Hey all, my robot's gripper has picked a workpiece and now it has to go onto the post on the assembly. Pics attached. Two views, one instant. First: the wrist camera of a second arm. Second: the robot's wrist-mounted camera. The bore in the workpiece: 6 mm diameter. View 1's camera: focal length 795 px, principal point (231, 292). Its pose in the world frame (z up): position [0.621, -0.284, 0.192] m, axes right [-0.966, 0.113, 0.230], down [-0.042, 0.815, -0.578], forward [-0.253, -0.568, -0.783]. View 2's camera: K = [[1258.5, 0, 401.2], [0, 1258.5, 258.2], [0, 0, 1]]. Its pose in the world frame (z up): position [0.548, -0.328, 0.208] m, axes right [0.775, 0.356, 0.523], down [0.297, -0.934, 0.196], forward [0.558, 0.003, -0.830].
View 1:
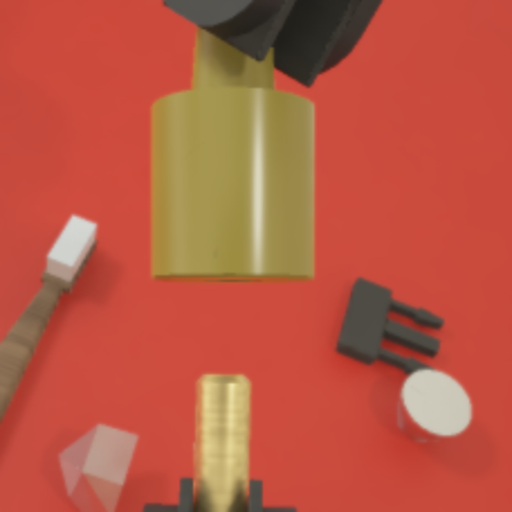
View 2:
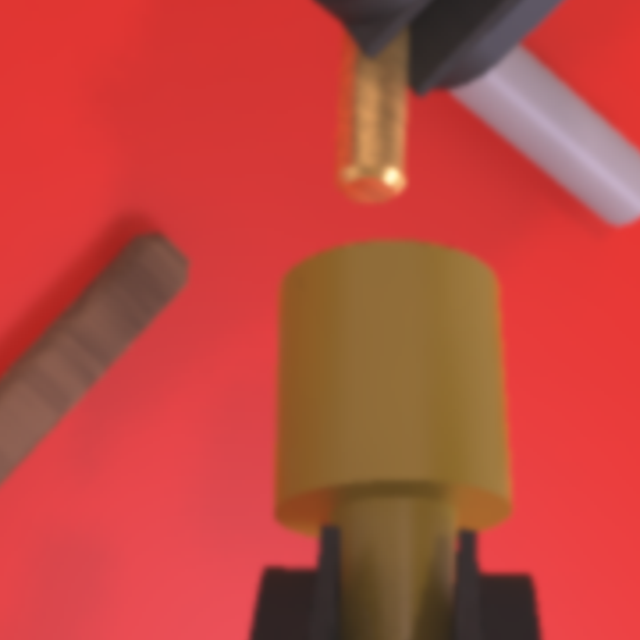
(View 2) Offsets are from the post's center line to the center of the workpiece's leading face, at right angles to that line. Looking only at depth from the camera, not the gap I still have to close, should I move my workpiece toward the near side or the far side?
Toward the far side.
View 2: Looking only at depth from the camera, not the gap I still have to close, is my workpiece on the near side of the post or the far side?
It's on the near side.
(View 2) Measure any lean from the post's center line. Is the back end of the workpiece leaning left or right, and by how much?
Right, 3°
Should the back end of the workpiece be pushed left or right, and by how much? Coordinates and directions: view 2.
Left, 3°
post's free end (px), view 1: (224, 374)
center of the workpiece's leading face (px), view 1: (232, 280)
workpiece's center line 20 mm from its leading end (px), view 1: (233, 81)
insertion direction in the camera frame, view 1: [-0.03, 1.00, -0.07]
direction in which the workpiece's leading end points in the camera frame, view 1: [0.00, 1.00, -0.02]
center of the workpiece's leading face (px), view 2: (388, 288)
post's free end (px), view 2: (369, 190)
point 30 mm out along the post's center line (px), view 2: (353, 571)
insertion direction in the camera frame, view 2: [0.02, -0.90, 0.44]
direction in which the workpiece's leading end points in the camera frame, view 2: [-0.02, -0.89, 0.45]
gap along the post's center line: 9.5 mm
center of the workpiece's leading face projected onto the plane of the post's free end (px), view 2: (392, 177)
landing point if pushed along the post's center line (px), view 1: (230, 376)
